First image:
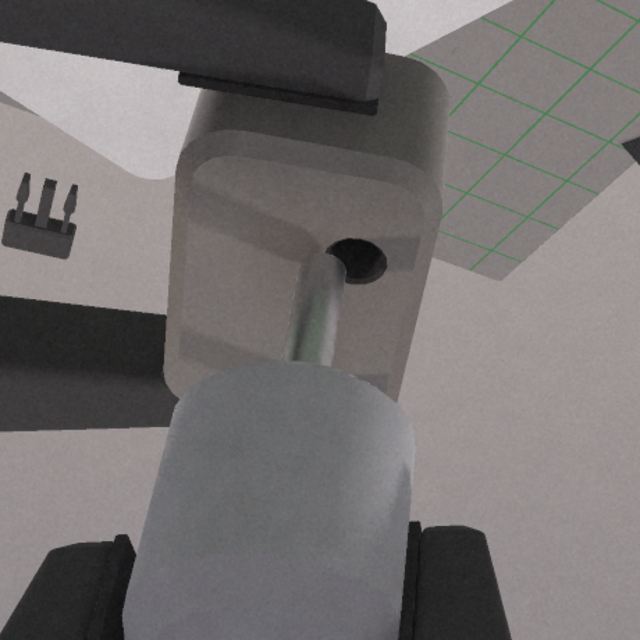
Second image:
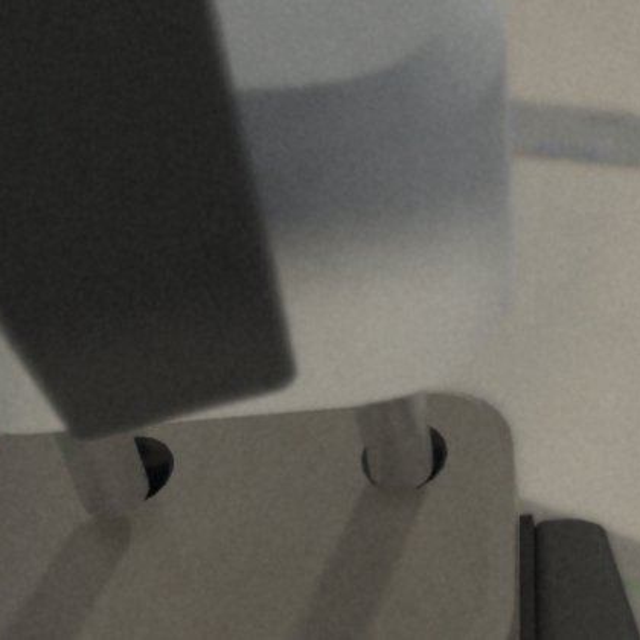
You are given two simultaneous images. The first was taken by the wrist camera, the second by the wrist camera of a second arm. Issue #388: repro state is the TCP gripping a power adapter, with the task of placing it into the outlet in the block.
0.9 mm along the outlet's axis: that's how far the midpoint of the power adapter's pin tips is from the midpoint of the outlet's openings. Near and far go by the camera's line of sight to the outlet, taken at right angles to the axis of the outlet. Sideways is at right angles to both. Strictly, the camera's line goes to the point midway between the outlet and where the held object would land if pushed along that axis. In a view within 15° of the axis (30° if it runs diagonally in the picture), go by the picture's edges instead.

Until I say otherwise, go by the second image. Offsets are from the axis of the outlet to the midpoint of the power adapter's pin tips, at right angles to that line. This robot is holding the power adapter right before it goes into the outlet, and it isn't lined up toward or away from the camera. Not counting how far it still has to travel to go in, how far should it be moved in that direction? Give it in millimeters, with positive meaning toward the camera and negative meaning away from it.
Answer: -2 mm

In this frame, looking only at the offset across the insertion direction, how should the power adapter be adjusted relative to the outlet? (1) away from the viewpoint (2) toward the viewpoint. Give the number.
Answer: 1

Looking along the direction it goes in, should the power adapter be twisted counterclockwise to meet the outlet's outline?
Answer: No.

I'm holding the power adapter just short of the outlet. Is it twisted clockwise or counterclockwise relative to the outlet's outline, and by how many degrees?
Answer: Counterclockwise, 4 degrees.

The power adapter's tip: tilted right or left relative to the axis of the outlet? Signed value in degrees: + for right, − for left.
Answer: -2

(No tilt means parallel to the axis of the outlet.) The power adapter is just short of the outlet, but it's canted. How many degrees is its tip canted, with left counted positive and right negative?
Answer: +2°

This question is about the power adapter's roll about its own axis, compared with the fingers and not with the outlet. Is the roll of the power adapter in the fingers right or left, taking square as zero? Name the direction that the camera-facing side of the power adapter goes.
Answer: left
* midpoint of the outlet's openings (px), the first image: (342, 330)
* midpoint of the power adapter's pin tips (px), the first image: (318, 333)
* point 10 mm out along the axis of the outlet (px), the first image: (331, 405)
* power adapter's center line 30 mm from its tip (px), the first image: (275, 599)
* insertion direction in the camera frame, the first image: [-0.06, -0.67, 0.74]
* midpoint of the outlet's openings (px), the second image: (267, 463)
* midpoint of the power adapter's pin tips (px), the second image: (261, 482)
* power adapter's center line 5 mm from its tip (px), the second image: (249, 438)
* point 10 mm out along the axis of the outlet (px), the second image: (238, 372)
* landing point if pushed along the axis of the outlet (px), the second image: (263, 489)
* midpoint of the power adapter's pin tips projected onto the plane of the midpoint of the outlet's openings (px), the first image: (319, 327)
